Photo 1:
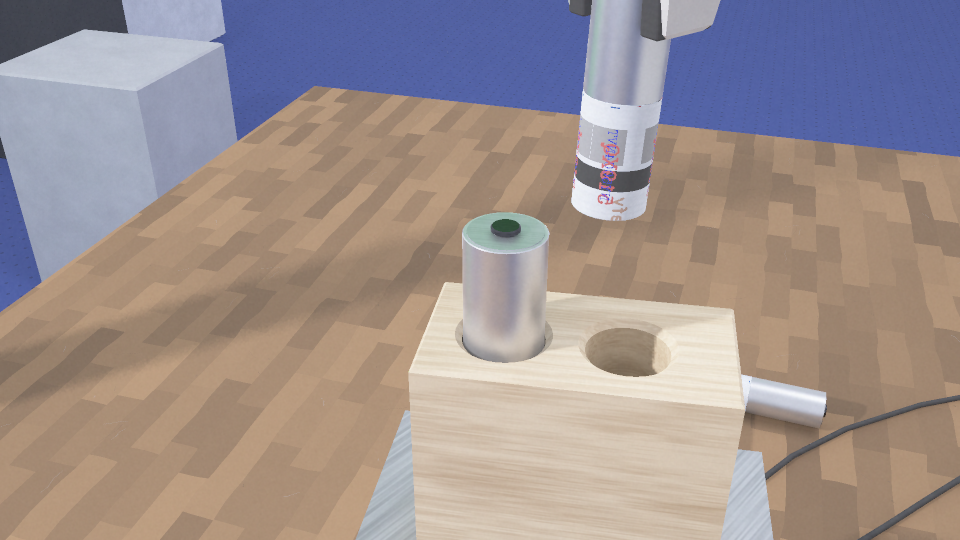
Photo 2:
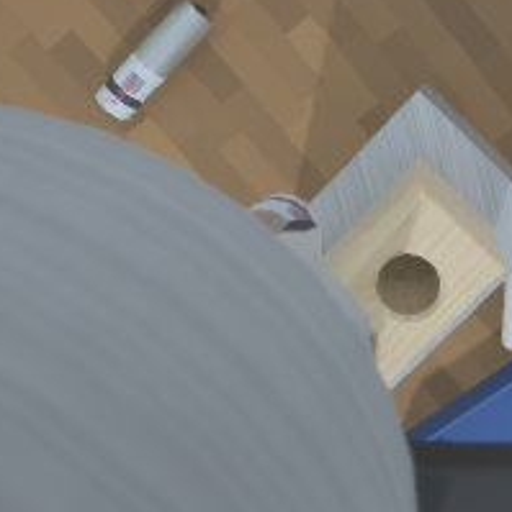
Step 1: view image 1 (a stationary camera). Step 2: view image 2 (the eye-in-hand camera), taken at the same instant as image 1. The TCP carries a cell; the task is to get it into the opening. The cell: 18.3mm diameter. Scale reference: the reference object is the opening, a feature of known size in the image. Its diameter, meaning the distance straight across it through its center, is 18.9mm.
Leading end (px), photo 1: (608, 205)
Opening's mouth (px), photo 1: (628, 346)
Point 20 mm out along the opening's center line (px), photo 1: (636, 267)
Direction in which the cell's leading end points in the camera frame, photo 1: [-0.04, 0.87, 0.50]
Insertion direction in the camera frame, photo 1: [0.00, 0.86, 0.51]
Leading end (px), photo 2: (283, 227)
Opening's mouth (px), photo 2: (408, 286)
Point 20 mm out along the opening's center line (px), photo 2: (405, 307)
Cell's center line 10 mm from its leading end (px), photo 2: (276, 234)
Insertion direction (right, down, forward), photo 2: [-0.02, -0.23, 0.97]
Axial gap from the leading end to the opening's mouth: 15 mm
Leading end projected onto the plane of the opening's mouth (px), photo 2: (294, 216)
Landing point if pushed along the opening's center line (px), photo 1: (603, 259)
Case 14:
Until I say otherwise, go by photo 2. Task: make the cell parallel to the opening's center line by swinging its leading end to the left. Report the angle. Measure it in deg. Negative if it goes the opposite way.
-0.9
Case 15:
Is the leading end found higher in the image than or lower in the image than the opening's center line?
Higher
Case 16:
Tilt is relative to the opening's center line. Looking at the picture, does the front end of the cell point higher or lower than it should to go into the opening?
lower
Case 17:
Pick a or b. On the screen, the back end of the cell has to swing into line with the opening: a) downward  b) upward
a
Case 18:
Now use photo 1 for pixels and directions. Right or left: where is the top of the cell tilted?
right
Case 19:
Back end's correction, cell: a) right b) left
b
